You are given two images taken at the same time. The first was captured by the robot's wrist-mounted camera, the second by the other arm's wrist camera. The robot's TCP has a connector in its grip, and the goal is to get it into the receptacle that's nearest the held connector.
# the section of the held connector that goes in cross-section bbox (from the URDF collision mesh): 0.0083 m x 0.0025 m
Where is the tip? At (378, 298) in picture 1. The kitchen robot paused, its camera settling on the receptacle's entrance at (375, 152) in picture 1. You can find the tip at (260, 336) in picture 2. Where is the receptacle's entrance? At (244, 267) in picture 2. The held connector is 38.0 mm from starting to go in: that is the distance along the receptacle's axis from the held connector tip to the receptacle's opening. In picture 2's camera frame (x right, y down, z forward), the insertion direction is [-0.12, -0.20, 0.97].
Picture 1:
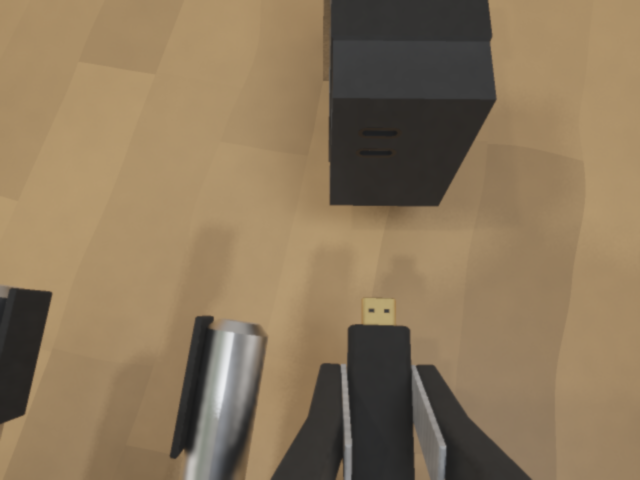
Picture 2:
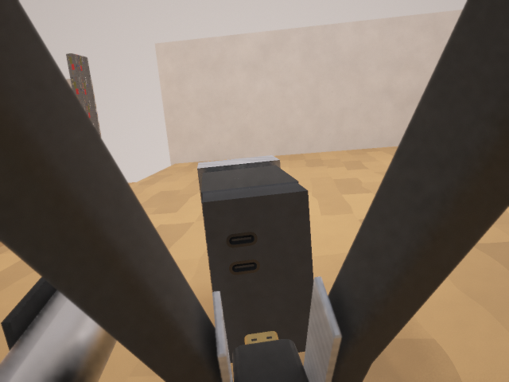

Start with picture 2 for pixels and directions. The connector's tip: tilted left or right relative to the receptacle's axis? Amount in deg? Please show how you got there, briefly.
Tip at (260, 336)
10 mm back along its center line: (265, 358)
If it were straight, that would be at (266, 361)
The difference has a component of 0.6 px left
At about 4.46 px/mm, that's 0.6 / 4.46 = 0.1 mm
Its back end leans asin(0.1 / 10) = 1° that way, so its tip points right
Answer: 1° right
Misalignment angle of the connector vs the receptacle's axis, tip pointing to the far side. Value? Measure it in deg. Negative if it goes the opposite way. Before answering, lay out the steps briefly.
If it were straight, the connector would be seen about 32° from end-on
It's seen about 28° from end-on
Its back end leans 32 - 28 = 4° to the near side, so its tip points to the far side
Answer: 4
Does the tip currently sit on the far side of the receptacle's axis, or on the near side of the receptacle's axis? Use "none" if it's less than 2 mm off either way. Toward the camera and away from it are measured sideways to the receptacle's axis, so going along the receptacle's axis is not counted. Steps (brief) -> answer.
Picture 2: tip at (260, 336), receptacle at (244, 267)
Picture 1: tip at (378, 298), receptacle at (375, 152)
Let g be the gap along the axis, d the offset away from picture 2's camera, and s the offset to the right in picture 2
s ≈ -0.3 mm
In picture 2 it looks 17.6 mm out along the axis: 0.38 g + 0.93 d = 17.6
In picture 1 it looks 35.0 mm out along the axis: 0.88 g + 0.48 d - 0.01 s = 35.0
Solving: g = 37.9 mm, d = 3.4 mm
Answer: far side
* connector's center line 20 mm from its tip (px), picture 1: (379, 383)
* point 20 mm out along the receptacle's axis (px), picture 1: (377, 224)
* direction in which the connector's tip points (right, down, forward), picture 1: [0.04, -0.92, 0.39]
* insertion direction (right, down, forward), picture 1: [0.01, -0.94, 0.33]
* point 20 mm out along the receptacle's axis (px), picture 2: (251, 292)
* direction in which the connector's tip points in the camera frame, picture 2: [-0.09, -0.13, 0.99]
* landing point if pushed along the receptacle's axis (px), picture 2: (246, 276)
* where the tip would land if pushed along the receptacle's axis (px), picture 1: (375, 159)
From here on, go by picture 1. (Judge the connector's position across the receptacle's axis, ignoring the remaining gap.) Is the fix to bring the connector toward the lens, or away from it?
Toward the lens, 3.4 mm.
